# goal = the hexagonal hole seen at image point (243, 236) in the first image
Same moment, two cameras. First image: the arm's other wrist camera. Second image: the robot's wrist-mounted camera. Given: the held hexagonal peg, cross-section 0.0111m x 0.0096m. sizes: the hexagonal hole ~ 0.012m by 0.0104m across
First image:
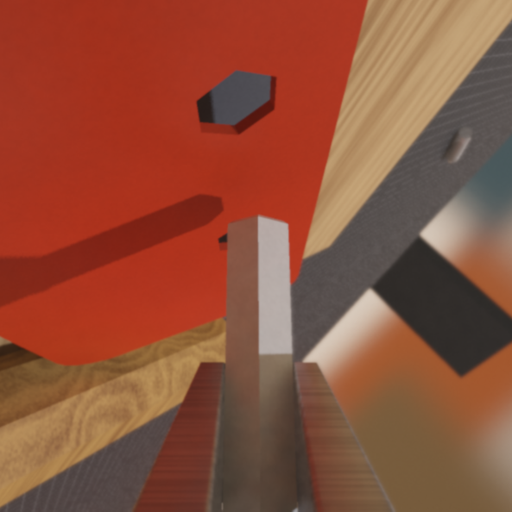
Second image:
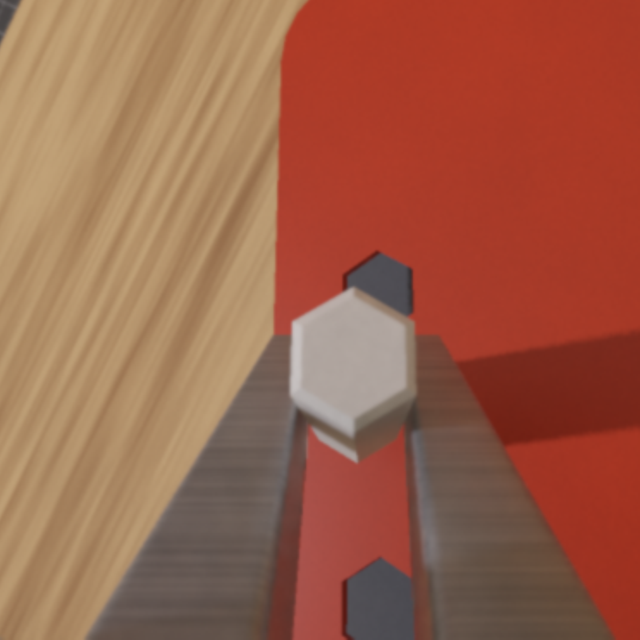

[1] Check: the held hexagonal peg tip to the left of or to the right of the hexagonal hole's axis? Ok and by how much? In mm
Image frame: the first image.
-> 3.1 mm right

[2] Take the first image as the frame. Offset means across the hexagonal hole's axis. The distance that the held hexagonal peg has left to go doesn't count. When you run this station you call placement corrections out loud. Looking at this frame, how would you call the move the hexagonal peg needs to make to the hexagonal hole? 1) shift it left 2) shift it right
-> 1

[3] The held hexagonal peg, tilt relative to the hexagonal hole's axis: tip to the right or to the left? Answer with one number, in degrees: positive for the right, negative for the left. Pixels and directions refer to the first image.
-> +21

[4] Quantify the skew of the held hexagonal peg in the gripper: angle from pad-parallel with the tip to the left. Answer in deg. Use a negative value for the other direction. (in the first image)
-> 0

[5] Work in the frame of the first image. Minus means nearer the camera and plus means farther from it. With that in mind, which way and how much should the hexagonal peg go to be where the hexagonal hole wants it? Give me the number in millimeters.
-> +16.3 mm

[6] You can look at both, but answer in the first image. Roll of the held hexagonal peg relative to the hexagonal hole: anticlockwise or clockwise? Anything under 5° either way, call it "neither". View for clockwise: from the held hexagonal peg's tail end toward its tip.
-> neither
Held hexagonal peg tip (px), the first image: (257, 226)
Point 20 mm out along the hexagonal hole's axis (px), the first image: (281, 326)
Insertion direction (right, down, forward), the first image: [-0.36, -0.86, 0.37]
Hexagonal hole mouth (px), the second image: (377, 293)
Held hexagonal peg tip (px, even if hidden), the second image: (357, 416)
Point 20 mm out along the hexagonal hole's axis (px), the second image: (319, 264)
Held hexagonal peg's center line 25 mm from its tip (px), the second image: (356, 393)
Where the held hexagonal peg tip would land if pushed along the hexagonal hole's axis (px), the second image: (376, 419)
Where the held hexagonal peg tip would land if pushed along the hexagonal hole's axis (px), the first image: (243, 194)
